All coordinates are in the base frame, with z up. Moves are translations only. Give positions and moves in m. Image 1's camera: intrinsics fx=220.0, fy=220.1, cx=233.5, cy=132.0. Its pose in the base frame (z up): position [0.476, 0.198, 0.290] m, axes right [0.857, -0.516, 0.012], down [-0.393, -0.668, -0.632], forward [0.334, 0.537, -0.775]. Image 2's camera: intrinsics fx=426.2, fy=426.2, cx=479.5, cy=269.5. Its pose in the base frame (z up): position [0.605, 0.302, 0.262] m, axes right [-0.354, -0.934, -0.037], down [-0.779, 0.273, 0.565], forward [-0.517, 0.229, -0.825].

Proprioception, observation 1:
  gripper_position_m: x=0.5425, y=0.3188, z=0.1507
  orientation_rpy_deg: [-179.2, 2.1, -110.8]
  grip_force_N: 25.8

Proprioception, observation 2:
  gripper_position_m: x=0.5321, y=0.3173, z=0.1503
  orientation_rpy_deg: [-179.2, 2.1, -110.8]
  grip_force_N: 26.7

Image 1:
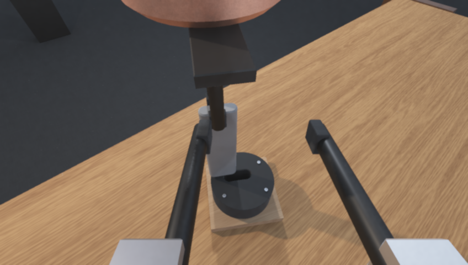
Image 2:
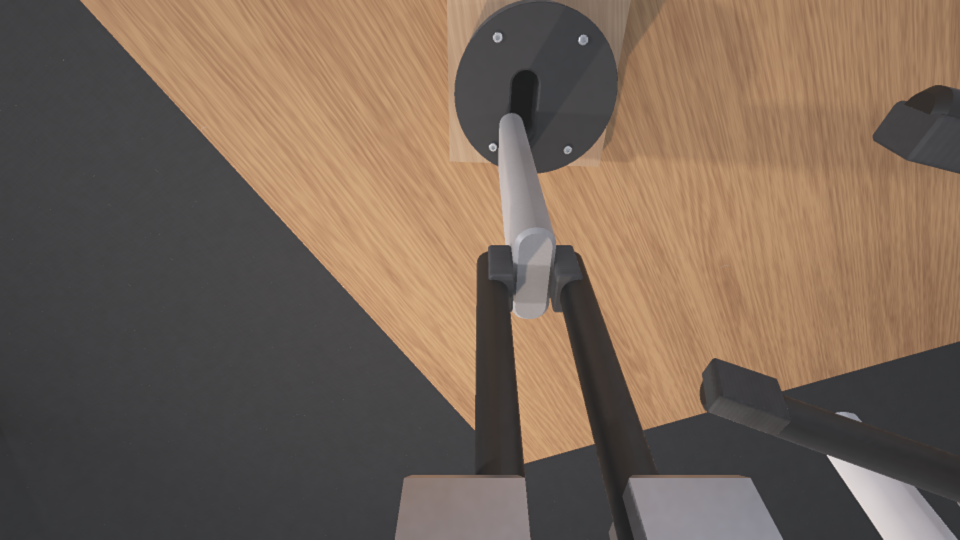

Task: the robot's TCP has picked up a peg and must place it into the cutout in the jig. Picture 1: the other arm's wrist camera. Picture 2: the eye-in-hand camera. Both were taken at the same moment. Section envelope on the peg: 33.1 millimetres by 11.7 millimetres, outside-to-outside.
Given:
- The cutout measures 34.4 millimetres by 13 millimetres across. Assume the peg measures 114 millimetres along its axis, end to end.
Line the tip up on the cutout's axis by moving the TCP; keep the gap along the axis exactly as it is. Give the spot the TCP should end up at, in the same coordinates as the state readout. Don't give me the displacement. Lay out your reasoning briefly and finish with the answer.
Now at x=0.5321, y=0.3173, z=0.1503
Move by x=0.0143, y=-0.0119, z=0.0000
x: 0.5321 + 0.0143 = 0.5464
y: 0.3173 - 0.0119 = 0.3054
z: 0.1503 + 0.0000 = 0.1503
Answer: x=0.5464, y=0.3054, z=0.1503

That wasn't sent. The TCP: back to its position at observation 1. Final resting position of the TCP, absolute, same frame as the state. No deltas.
x=0.5425, y=0.3188, z=0.1507
